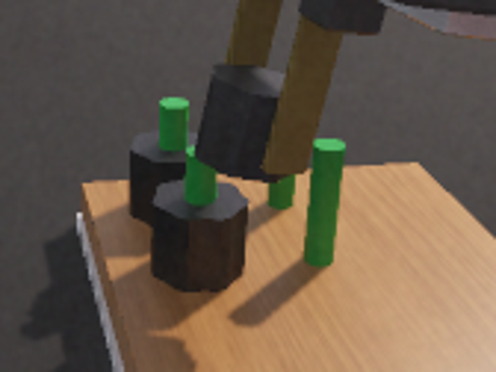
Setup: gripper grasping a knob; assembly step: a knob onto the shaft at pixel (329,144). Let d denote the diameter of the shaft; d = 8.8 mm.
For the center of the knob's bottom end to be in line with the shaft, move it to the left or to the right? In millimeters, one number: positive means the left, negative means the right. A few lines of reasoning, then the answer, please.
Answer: Lower end at (242, 161), shaft at (329, 144)
Gap along the axis ≈ 2.4 mm
Pushed straight on, it lands at (241, 170)
Its miss has a component of 85.4 px to the left
Scale that way ≈ 3.77 px/mm
Offset = 85.4 / 3.77 = 22.7 mm
Answer: -22.7

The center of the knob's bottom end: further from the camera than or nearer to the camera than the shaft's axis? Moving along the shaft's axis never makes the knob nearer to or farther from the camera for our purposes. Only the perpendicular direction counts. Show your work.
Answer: Lower end at (242, 161), shaft at (329, 144)
Gap along the axis ≈ 2.4 mm
Pushed straight on, it lands at (241, 170)
Its miss has a component of 33.1 px nearer to the camera
Scale that way ≈ 1.52 px/mm
Offset = 33.1 / 1.52 = 21.8 mm
Answer: Nearer

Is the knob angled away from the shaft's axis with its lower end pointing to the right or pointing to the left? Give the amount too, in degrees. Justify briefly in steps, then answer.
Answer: Lower end at (242, 161)
20 mm back along its center line: (260, 89)
If it were straight, that would be at (246, 89)
The difference has a component of 12.9 px to the right
At about 3.99 px/mm, that's 12.9 / 3.99 = 3.2 mm
Its top leans asin(3.2 / 20) = 9° that way, so its lower end points to the left
Answer: 9 degrees left
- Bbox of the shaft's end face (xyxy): [313, 138, 345, 150]
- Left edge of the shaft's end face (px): (313, 143)
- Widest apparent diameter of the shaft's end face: 32 px
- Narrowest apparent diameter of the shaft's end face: 12 px
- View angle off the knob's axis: 70 degrees
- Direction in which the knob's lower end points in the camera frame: [-0.20, 0.93, 0.32]
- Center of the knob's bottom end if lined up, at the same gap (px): (330, 136)
